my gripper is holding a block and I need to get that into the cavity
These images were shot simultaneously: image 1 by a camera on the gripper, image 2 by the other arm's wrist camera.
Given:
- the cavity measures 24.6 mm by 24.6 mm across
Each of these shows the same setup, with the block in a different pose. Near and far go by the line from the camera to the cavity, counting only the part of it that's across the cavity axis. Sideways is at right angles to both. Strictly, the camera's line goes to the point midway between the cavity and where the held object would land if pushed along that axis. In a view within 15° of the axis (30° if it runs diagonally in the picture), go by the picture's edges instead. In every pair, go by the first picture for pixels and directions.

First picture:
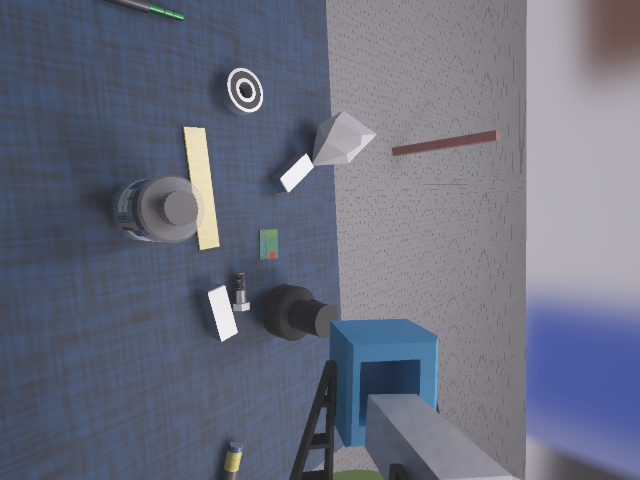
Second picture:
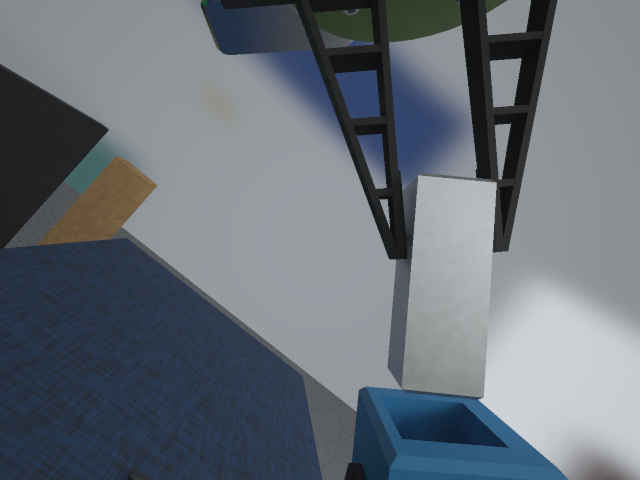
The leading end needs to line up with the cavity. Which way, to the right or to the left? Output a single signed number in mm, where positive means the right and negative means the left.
6
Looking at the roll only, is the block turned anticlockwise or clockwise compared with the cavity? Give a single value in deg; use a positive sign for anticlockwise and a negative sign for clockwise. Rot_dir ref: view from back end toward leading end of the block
-3

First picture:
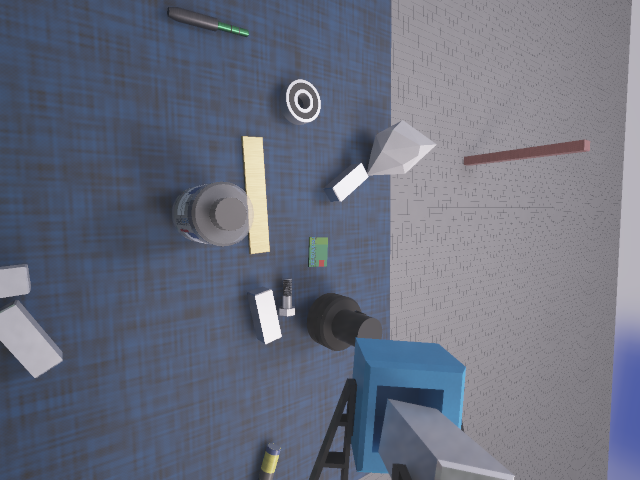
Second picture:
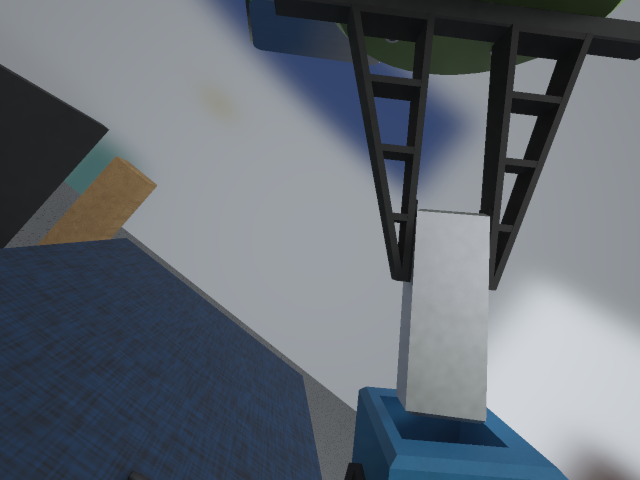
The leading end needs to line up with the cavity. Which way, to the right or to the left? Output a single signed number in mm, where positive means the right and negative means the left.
2
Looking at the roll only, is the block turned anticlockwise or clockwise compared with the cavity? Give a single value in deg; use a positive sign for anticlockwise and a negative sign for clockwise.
-8

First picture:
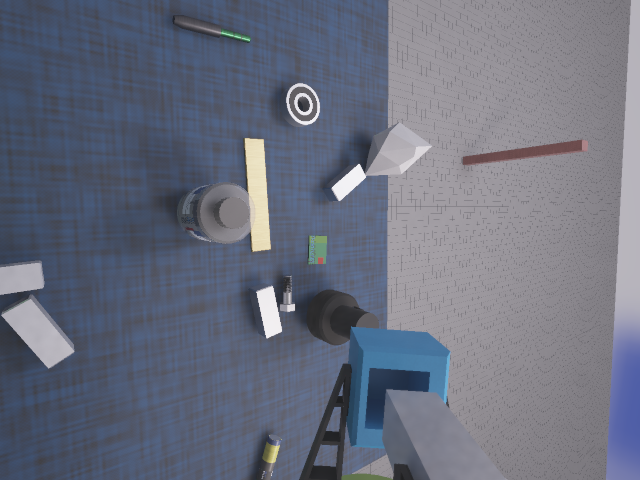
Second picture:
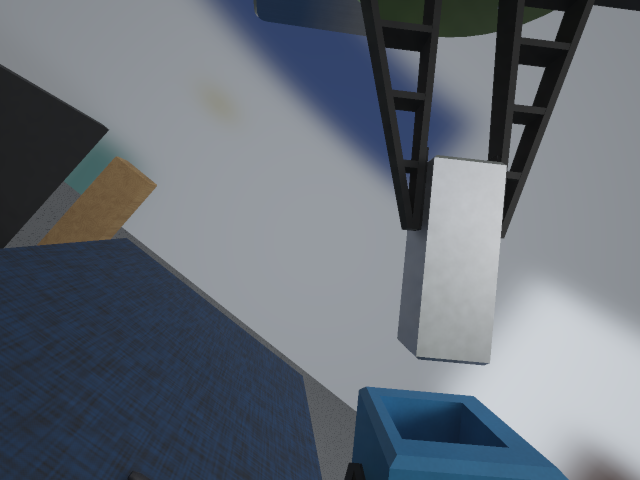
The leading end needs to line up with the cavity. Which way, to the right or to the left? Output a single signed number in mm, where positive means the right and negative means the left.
-1
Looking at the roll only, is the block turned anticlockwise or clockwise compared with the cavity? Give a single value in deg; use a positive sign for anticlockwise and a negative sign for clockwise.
0
